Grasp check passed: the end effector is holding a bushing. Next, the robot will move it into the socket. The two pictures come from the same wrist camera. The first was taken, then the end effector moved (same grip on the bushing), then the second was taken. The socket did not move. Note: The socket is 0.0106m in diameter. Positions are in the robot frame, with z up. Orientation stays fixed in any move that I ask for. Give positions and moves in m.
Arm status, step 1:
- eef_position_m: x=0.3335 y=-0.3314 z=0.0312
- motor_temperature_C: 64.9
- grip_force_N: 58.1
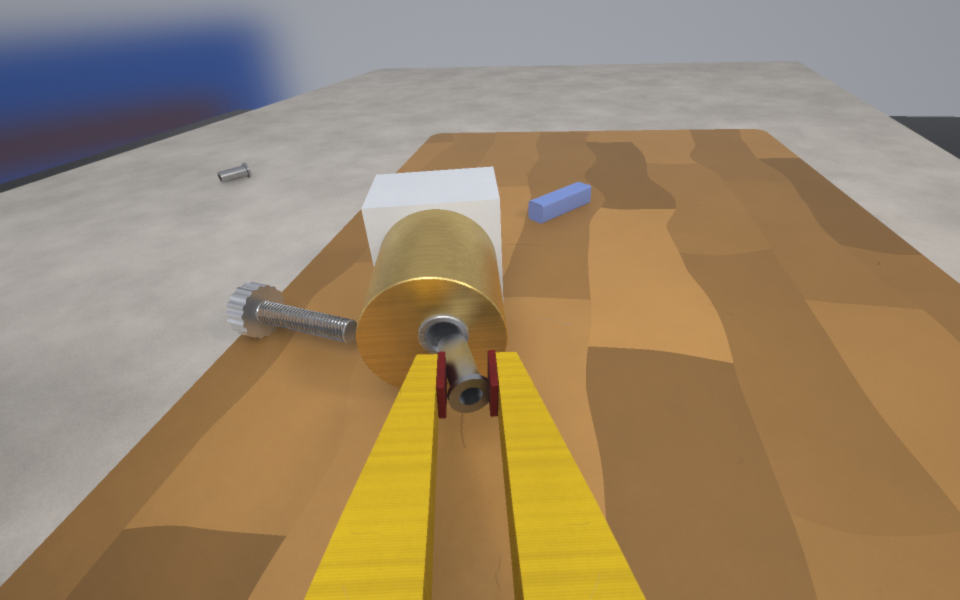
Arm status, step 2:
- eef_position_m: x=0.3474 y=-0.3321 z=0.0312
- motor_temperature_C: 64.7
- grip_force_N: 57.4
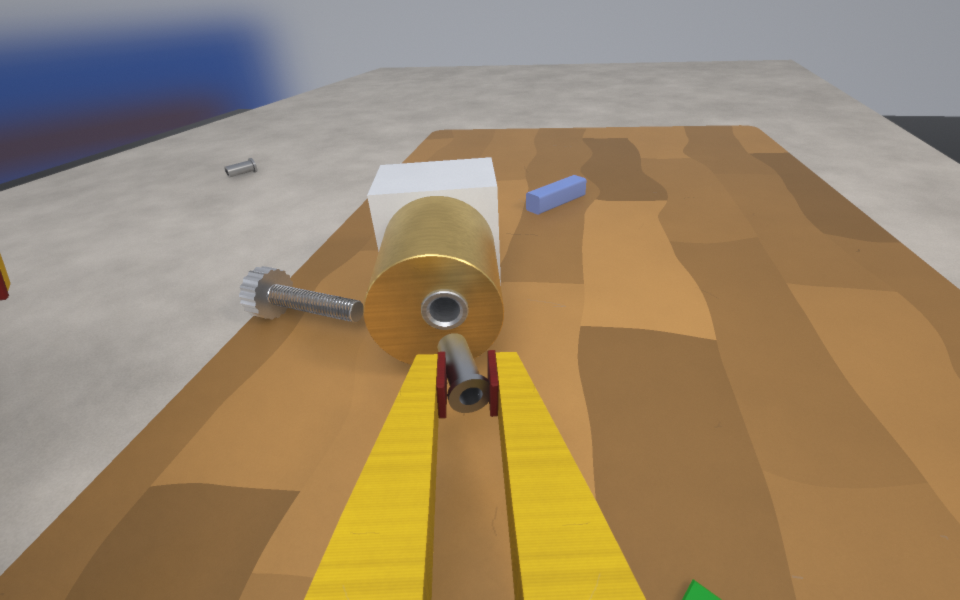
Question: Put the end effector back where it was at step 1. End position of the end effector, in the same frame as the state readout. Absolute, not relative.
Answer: x=0.3335 y=-0.3314 z=0.0312
